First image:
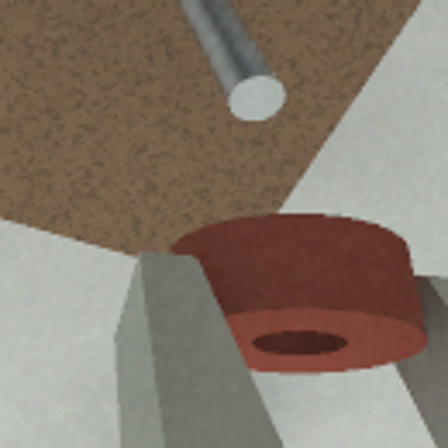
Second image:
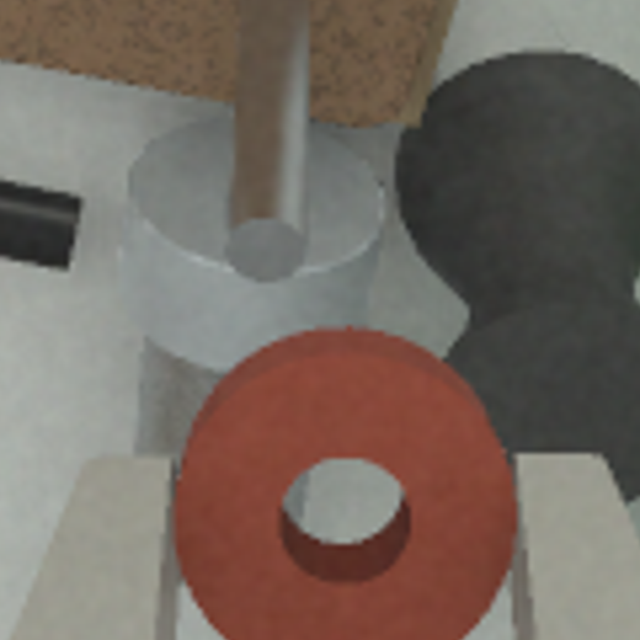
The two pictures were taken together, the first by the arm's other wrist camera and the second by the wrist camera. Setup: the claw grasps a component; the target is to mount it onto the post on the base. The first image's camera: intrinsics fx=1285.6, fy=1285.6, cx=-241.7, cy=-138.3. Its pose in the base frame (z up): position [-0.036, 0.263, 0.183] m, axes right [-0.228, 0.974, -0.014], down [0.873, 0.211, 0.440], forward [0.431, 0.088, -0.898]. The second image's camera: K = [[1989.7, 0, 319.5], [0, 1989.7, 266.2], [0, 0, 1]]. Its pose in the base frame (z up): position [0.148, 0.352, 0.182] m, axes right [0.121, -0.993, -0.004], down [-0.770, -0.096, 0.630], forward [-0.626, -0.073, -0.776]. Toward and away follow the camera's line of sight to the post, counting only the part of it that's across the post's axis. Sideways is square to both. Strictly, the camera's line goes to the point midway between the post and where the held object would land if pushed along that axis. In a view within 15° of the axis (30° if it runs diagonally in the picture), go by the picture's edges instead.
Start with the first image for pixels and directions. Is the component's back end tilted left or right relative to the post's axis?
left
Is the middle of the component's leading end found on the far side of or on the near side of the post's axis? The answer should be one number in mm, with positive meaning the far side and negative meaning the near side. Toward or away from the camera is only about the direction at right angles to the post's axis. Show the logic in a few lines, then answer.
The first image: leading end at (285, 252), post at (257, 99)
The second image: leading end at (341, 483), post at (265, 250)
Let g be the gap along the axis, d the offset away from the first image's camera, and s the offset to the right in the first image
s ≈ -5.1 mm
In the first image it looks 15.1 mm out along the axis: 0.65 g + 0.76 d + 0.02 s = 15.1
In the second image it looks 16.7 mm out along the axis: 0.62 g - 0.6 d + 0.5 s = 16.7
Solving: g = 27.6 mm, d = -3.6 mm
Answer: -3.6
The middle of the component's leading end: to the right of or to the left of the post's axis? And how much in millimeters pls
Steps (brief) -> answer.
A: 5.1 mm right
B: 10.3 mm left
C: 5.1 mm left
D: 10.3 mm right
Leading end at (285, 252), post at (257, 99)
Gap along the axis ≈ 27.4 mm
Pushed straight on, it lands at (207, 95)
Its miss has a component of 42.5 px left
Scale that way ≈ 8.29 px/mm
Offset = 42.5 / 8.29 = 5.1 mm
Answer: C
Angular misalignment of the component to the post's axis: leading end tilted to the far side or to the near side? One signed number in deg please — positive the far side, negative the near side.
-24
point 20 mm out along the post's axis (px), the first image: (317, 208)
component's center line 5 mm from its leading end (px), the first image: (292, 300)
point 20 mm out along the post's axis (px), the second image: (258, 415)
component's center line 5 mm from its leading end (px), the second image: (343, 503)
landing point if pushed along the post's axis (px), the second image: (340, 249)
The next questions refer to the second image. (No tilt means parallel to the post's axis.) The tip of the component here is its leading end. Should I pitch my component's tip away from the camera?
No.
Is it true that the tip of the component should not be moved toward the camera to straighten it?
No
